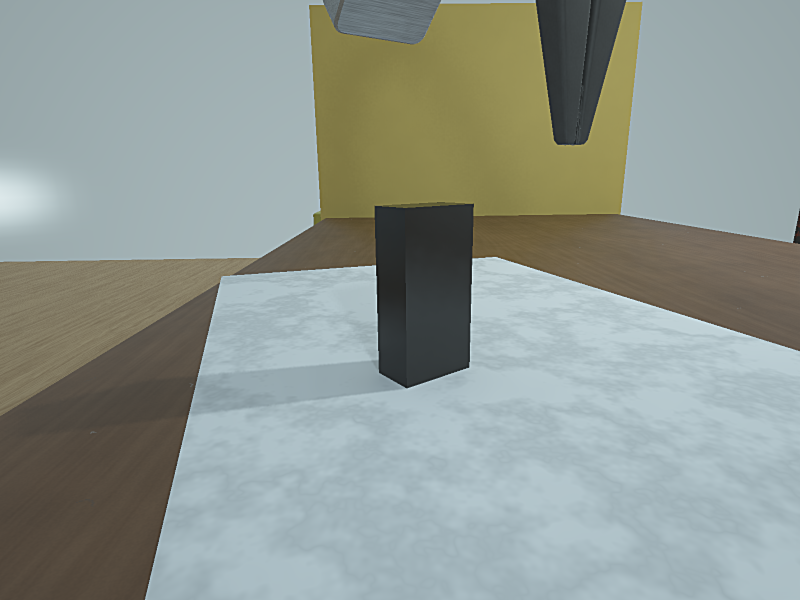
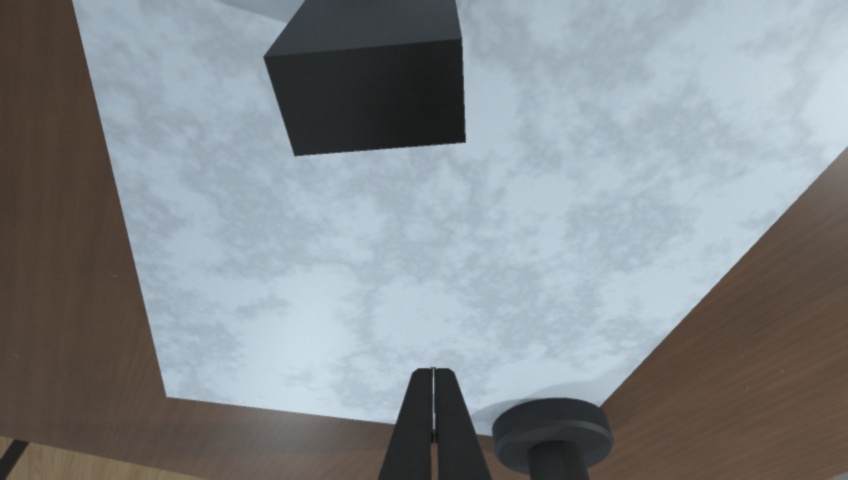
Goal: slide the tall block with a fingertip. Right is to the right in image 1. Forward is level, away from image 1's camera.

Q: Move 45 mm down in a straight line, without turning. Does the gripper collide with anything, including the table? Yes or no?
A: No
